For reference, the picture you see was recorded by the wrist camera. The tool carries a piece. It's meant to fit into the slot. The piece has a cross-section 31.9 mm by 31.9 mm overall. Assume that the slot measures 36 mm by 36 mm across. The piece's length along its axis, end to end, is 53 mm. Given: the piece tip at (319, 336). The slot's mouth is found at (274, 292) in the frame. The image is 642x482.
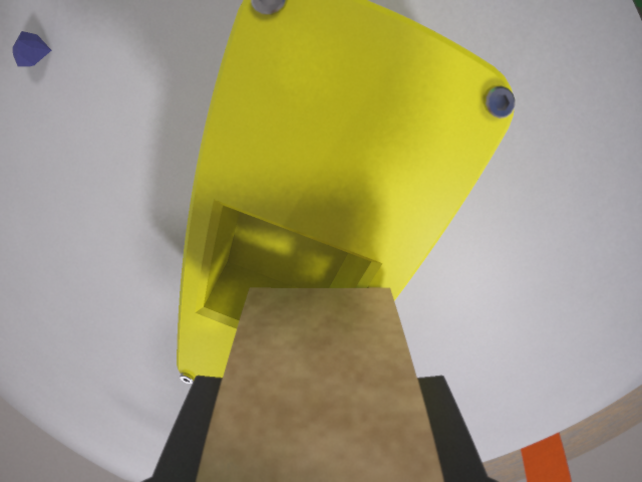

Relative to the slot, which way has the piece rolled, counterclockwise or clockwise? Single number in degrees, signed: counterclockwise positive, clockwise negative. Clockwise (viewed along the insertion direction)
21
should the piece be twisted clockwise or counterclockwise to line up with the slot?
clockwise
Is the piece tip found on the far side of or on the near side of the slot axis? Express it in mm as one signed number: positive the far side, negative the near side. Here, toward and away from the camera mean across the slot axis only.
6.8
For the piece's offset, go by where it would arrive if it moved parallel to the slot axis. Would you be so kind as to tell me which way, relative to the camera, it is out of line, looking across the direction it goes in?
Away from the camera
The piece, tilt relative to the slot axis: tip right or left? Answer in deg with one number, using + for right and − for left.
-5
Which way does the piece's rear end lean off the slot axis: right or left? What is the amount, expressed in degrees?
right, 5°
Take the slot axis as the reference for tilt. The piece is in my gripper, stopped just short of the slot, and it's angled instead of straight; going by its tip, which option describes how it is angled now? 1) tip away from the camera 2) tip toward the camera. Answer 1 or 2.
1
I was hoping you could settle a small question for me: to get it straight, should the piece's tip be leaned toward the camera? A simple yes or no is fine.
Yes
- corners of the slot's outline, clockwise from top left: (219, 209), (371, 266), (316, 352), (201, 311)
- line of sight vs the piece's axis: 44°
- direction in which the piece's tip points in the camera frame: [0.00, -0.47, 0.88]
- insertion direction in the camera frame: [0.11, -0.56, 0.82]
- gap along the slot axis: 5.1 mm
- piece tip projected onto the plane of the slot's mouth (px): (321, 321)
